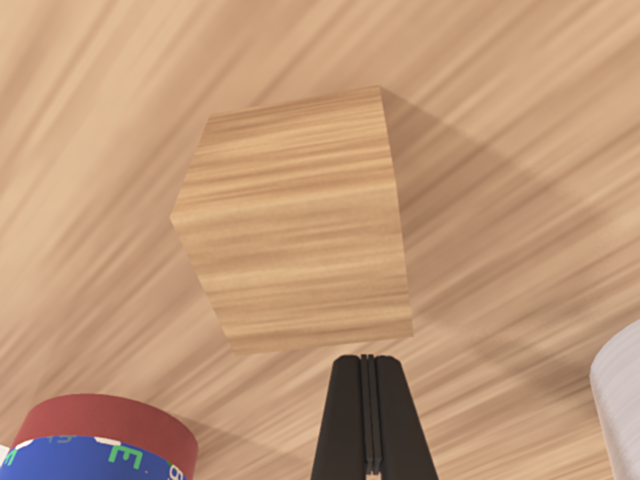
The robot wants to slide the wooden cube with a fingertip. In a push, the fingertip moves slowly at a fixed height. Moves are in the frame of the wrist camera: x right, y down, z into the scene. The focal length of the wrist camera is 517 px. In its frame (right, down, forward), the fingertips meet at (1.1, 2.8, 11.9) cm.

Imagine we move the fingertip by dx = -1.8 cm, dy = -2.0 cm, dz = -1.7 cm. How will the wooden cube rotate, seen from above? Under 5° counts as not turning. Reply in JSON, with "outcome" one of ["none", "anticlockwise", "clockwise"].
{"outcome": "clockwise"}
